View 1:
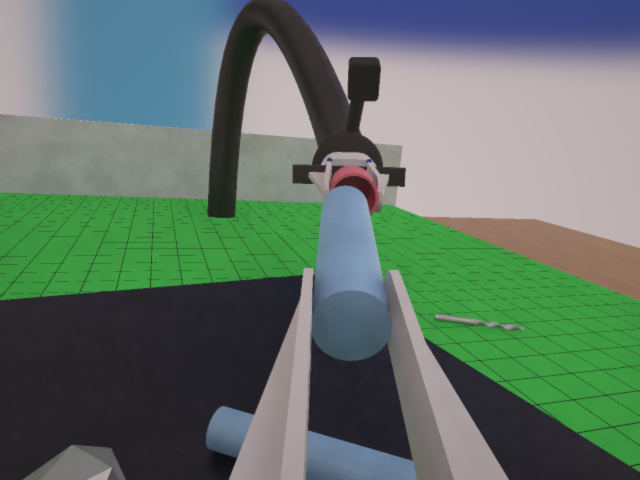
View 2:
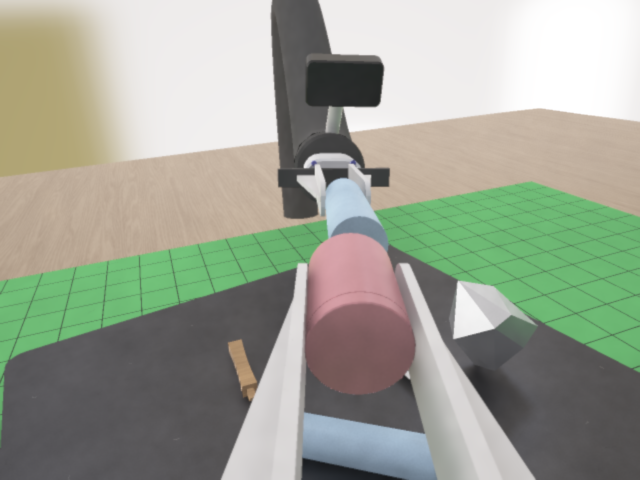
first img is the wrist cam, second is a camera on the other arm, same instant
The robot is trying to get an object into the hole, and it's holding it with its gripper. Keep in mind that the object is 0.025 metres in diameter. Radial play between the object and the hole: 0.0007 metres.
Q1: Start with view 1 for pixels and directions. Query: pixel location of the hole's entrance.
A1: [353, 197]

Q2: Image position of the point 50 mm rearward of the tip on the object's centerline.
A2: [346, 242]

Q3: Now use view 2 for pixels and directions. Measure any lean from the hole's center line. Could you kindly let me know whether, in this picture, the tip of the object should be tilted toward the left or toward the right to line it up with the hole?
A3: The tip should be tilted toward the left.

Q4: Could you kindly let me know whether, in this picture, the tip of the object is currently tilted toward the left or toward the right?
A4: The tip is tilted toward the right.

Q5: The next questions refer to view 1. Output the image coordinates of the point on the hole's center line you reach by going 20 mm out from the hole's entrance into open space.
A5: [354, 203]

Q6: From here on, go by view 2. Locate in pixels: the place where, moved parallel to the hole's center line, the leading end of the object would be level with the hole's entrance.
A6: [364, 274]

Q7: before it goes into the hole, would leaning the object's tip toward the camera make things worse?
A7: yes

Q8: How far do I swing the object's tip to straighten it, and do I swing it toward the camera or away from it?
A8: 7°, away from the camera

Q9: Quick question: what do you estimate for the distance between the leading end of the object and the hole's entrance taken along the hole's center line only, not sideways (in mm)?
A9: 28 mm

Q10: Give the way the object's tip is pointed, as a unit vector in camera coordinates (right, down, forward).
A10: [0.01, 0.26, -0.97]

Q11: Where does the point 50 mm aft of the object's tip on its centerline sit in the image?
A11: [350, 219]

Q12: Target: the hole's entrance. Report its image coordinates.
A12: [349, 271]

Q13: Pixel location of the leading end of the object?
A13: [358, 245]

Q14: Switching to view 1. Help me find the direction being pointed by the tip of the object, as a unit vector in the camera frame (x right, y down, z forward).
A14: [0.03, -0.37, 0.93]

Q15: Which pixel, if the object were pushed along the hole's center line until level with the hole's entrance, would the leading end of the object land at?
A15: [344, 200]

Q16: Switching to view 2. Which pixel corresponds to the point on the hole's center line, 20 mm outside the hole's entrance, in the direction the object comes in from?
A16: [346, 249]

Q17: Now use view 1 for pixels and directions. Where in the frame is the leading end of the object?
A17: [344, 208]

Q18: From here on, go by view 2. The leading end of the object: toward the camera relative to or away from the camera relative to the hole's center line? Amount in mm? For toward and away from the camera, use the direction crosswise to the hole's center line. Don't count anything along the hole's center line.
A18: Away, 2 mm
